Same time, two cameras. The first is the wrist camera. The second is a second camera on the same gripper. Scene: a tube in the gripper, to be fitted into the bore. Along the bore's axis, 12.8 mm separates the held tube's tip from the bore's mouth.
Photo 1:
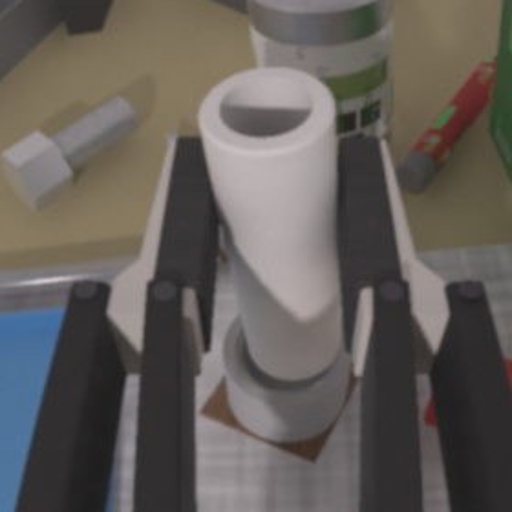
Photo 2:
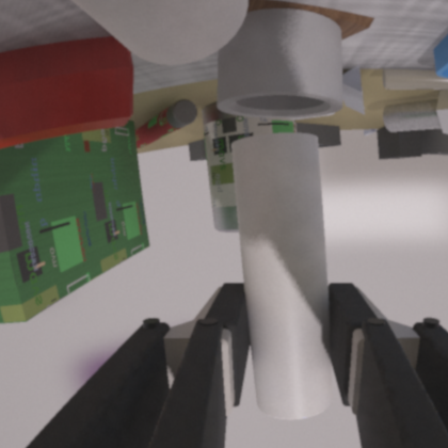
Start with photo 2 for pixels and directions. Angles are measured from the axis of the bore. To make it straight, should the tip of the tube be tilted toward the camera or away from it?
The tip should be tilted 2° toward the camera.
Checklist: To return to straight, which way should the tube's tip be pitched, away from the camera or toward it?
The tip should be pitched 2° toward the camera.
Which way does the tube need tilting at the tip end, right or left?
Right
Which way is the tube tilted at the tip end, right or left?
Left
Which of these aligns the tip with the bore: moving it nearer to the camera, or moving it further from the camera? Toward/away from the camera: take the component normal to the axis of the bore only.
further
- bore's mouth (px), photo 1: (287, 348)
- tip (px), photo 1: (294, 339)
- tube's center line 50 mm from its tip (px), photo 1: (281, 237)
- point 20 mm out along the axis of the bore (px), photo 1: (288, 313)
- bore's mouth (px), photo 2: (280, 106)
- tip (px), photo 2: (274, 141)
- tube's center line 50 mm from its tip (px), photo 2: (286, 289)
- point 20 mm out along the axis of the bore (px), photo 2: (280, 163)
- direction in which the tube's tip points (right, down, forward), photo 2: [-0.08, -0.97, -0.24]
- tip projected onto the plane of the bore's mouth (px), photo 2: (274, 103)
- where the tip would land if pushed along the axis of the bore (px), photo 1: (293, 360)
